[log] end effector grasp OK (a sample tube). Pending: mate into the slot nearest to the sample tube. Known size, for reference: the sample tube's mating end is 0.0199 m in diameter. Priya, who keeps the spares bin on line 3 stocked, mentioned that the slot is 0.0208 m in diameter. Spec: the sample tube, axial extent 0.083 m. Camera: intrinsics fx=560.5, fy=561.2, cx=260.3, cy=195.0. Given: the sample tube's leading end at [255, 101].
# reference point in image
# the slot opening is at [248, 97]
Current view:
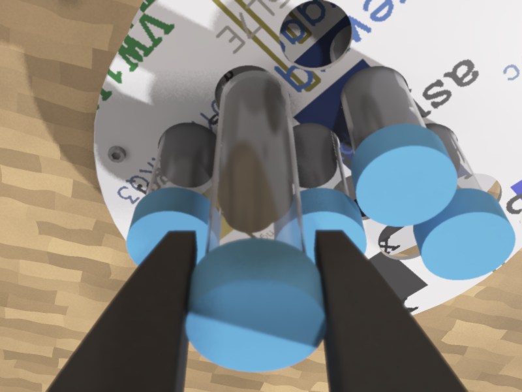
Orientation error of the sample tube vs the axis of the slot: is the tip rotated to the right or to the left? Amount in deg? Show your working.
Tip at [255, 101]
50 mm back along its center line: [255, 208]
If it were straight, that would be at [253, 209]
The difference has a component of 1.8 px to the right
At about 4.59 px/mm, that's 1.8 / 4.59 = 0.4 mm
Its back end leans asin(0.4 / 50) = 0° that way
Answer: 0°
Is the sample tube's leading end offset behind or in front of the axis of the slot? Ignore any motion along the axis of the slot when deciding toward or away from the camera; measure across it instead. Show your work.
Tip at [255, 101], slot at [248, 97]
Gap along the axis ≈ 8.2 mm
Pushed straight in, it lands at [255, 88]
Its miss has a component of 9.3 px toward the viewer
Scale that way ≈ 3.0 px/mm
Offset = 9.3 / 3.0 = 3.1 mm
Answer: In front
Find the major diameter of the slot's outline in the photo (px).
68
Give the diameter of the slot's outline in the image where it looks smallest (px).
61
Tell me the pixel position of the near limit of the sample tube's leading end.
[255, 72]
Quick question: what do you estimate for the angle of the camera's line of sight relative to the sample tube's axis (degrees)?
27
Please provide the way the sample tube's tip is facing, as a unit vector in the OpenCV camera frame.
[-0.01, -0.60, 0.80]
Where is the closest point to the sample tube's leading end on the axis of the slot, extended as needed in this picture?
[248, 110]
